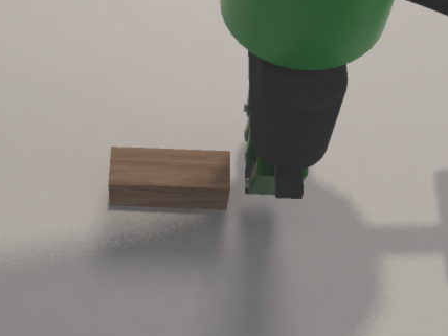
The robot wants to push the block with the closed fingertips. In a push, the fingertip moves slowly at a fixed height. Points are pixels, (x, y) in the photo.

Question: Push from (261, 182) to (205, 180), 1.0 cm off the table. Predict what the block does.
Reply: It slides along with almost no turn.
